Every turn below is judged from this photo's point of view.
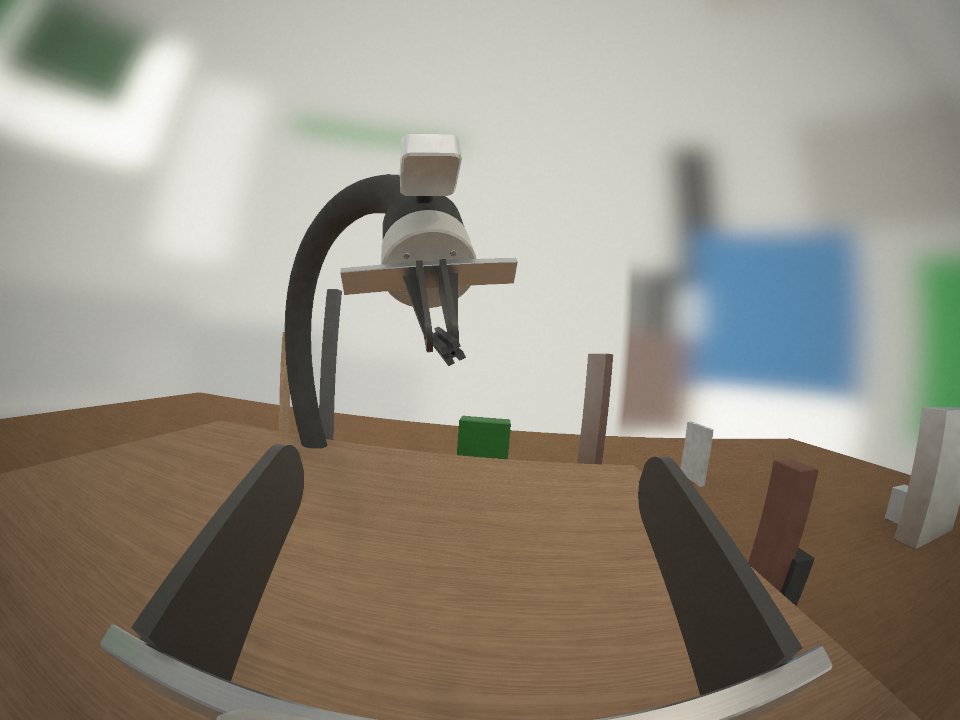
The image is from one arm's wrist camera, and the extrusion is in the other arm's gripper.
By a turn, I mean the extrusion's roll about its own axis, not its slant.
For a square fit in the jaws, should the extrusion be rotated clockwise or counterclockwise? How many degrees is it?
Clockwise, 21°
